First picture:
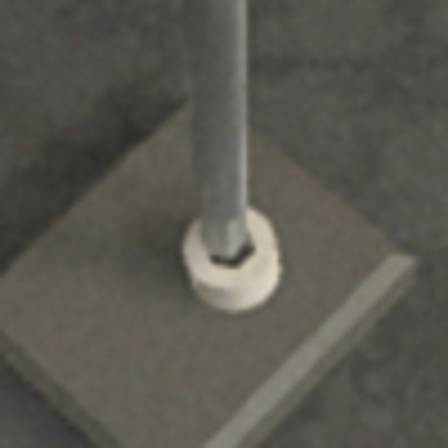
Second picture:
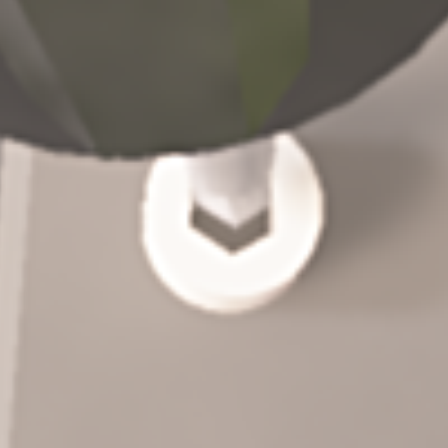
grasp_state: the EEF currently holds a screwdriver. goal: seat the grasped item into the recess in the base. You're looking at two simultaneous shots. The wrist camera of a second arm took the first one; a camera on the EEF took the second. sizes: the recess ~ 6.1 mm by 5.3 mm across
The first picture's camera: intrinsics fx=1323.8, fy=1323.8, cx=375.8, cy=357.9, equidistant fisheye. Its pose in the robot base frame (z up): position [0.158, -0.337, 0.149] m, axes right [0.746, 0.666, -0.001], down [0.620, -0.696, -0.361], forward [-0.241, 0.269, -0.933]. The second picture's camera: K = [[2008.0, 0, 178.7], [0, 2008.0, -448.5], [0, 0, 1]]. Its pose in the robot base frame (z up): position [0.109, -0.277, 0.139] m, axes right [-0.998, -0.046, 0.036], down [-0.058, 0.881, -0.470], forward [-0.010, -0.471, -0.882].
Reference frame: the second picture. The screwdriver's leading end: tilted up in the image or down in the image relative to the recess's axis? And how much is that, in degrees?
1° up
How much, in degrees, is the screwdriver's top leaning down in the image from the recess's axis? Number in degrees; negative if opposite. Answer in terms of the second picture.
1
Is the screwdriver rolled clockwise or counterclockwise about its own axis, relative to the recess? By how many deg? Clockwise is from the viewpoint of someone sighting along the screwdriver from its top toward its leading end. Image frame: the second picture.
2° counterclockwise
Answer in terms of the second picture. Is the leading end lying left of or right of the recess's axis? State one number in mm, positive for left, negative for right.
0
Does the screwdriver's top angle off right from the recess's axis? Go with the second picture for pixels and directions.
no
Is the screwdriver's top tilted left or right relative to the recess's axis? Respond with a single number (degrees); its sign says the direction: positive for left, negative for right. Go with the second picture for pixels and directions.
6
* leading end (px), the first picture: (222, 239)
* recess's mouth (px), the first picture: (229, 246)
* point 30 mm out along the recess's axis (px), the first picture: (197, 105)
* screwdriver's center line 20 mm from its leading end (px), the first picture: (219, 156)
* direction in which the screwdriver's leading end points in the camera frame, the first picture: [-0.09, 0.32, 0.94]
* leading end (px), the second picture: (235, 180)
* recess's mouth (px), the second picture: (234, 203)
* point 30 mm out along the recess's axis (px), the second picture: (272, 84)
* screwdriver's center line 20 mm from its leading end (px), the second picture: (220, 111)
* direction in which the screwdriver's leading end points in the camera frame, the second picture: [0.06, 0.45, 0.89]
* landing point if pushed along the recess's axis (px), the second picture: (232, 190)
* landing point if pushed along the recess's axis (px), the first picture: (225, 251)
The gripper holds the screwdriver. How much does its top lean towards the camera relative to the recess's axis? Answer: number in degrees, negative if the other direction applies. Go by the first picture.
4
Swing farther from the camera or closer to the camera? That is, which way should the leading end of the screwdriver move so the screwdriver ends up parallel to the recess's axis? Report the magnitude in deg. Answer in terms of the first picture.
4° closer
